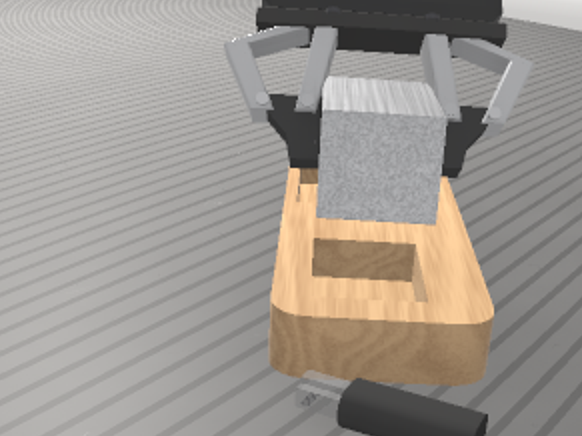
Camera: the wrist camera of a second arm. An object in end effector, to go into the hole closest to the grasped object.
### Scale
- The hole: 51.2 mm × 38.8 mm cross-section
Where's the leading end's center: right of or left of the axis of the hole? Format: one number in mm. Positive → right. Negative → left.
0.0
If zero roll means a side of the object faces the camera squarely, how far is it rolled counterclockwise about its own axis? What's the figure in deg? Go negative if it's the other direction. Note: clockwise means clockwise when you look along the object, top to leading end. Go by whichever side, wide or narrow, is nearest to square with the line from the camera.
+4
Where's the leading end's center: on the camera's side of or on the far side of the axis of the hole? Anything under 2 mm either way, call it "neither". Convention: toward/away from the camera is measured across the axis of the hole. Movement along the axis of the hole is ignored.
neither
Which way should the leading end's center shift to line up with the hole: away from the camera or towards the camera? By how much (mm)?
away, 0.2 mm
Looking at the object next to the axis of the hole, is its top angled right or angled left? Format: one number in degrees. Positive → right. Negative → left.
0
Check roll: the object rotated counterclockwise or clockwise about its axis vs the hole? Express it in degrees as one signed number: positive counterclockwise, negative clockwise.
0
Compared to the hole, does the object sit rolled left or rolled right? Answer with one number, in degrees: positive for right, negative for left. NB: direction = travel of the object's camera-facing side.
0
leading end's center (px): (372, 195)
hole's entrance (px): (367, 268)
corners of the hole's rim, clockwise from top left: (313, 238), (415, 243), (428, 302), (310, 296)
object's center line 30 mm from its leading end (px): (379, 110)
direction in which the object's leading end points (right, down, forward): [-0.06, 0.91, 0.41]
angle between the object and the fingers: 35°
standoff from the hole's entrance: 27.1 mm
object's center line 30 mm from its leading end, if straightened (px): (379, 110)
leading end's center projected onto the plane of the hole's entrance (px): (367, 268)
